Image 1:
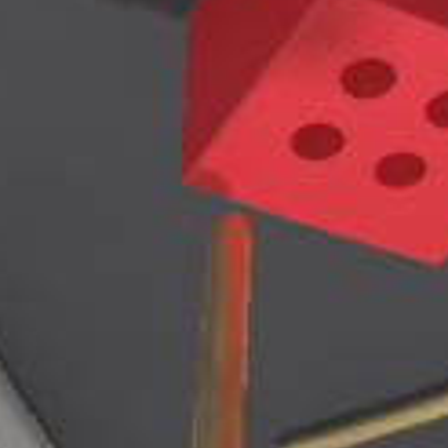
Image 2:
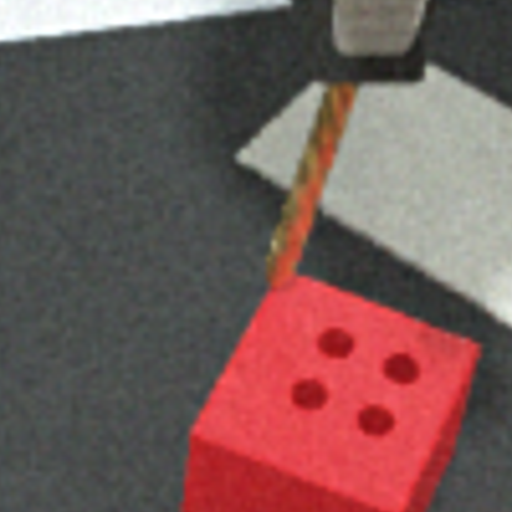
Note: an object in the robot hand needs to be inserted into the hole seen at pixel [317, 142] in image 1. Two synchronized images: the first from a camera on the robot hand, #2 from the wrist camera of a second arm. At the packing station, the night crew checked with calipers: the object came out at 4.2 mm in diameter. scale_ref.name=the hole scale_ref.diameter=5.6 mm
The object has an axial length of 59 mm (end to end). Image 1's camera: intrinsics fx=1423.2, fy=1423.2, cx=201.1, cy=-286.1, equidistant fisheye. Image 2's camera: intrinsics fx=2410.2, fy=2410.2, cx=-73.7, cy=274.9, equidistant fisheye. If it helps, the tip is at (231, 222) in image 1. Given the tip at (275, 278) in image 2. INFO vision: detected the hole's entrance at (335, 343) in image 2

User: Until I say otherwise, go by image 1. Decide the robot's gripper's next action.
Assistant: Swing the object's back end 2.2 deg to the right and 8.7 deg away from the viewer, pivoting on its tip. Move the object 8.9 mm to the right and 7.6 mm toward the viewer. Then guide it straight in.
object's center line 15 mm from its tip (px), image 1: (224, 324)
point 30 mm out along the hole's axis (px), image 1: (334, 390)
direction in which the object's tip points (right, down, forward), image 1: [0.06, -0.34, 0.94]
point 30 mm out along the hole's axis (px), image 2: (361, 200)
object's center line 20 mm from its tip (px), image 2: (310, 179)
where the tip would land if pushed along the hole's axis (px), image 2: (273, 295)
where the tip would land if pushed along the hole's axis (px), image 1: (231, 195)
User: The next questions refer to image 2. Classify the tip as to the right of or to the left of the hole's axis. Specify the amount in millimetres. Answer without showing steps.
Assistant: left, 9.6 mm
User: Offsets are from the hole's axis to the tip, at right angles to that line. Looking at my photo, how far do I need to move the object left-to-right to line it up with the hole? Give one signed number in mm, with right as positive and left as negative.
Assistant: +9.6 mm
